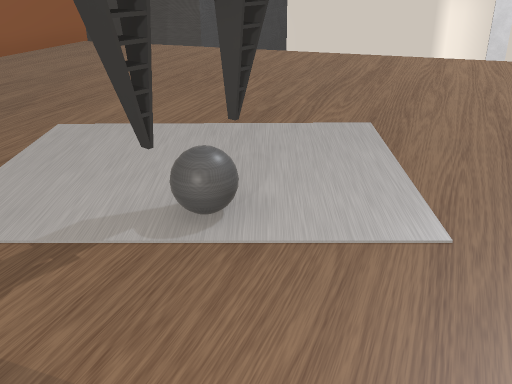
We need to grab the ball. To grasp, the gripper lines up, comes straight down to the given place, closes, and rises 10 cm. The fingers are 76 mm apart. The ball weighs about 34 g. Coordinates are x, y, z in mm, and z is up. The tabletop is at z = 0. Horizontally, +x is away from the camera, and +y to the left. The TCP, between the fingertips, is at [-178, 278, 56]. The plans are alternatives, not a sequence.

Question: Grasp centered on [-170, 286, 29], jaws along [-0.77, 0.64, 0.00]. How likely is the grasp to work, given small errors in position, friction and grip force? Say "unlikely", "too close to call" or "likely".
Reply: unlikely

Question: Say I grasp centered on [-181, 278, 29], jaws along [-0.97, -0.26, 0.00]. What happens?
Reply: It's held firmly, and lifts cleanly.

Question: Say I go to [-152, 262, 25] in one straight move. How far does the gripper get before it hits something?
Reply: About 28 mm

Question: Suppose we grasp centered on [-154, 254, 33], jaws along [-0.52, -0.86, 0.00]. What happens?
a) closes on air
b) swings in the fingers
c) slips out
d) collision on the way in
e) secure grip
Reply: a

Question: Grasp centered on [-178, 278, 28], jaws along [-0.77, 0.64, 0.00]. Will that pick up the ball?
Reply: Yes

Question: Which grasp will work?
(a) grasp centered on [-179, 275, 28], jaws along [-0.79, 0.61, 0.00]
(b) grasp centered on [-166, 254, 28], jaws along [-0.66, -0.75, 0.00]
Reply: (a)

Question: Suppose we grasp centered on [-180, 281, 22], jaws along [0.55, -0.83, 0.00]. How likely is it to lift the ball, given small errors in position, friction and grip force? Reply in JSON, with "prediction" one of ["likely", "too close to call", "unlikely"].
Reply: {"prediction": "likely"}

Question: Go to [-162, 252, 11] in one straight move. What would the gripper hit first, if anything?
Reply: The ball
